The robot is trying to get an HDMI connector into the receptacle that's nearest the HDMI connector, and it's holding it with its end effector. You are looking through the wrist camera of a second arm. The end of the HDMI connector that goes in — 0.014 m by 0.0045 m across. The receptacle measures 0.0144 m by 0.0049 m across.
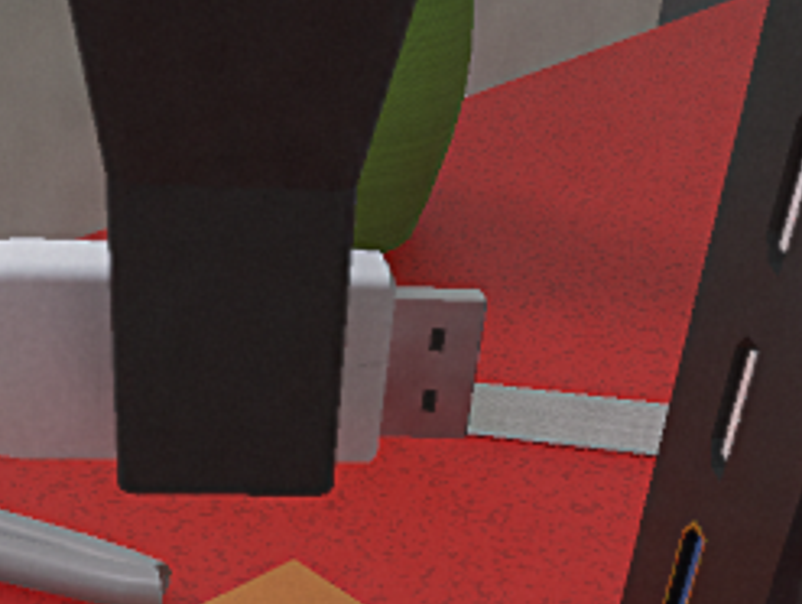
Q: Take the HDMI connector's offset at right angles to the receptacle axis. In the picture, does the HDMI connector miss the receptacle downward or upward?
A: It misses upward in the picture.
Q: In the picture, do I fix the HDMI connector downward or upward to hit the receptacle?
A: Fix it downward in the picture.
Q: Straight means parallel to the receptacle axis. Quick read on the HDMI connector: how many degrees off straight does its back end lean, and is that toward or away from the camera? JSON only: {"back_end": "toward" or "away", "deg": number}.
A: {"back_end": "toward", "deg": 3}
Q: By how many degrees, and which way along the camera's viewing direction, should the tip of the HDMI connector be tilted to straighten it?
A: 3° toward the camera
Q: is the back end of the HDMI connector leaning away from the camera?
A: no
